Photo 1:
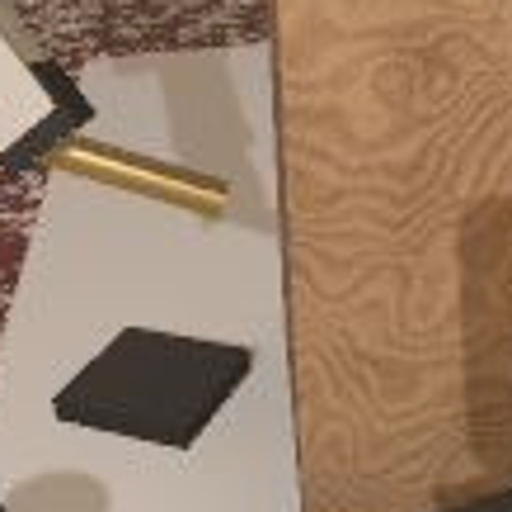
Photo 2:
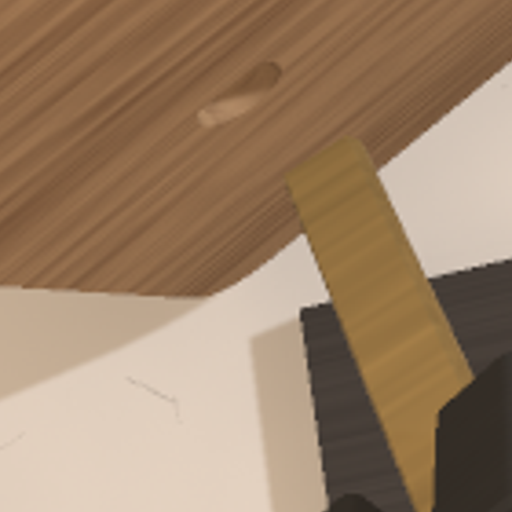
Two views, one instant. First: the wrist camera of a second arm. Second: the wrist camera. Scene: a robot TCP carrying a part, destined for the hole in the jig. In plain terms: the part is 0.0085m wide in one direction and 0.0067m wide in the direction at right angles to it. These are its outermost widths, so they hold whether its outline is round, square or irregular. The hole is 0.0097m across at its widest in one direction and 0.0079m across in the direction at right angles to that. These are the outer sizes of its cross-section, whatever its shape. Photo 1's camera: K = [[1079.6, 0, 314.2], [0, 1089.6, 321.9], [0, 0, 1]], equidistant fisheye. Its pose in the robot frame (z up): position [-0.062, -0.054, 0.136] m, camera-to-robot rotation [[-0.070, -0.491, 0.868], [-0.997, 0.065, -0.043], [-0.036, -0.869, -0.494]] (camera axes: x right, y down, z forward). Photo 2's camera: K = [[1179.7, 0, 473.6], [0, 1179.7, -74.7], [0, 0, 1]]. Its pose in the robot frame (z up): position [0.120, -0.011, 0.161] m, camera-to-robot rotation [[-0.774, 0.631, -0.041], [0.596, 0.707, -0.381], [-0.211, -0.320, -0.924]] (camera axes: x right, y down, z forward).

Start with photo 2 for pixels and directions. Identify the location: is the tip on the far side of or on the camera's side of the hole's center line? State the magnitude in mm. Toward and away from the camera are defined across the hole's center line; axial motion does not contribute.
0.5 mm to the far side
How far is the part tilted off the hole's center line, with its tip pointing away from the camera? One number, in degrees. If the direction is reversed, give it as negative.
19
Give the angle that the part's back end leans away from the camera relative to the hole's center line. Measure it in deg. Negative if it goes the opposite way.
-19
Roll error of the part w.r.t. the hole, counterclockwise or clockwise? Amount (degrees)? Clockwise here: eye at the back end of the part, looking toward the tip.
3 degrees clockwise
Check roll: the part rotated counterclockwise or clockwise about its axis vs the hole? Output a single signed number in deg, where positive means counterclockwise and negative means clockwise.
-3
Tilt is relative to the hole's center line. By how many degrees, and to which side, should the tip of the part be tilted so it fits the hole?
9° to the left
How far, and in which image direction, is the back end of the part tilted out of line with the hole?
9° to the left
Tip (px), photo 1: [224, 199]
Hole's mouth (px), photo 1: [279, 186]
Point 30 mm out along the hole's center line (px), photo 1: [134, 195]
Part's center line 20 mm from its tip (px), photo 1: [131, 170]
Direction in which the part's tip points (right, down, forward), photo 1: [0.95, 0.29, 0.13]
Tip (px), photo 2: [325, 166]
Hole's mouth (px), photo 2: [239, 94]
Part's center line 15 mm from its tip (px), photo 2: [379, 291]
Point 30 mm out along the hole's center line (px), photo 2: [411, 345]
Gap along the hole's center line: 11.3 mm
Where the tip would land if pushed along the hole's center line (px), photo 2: [264, 79]
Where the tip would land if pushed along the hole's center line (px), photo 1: [280, 195]
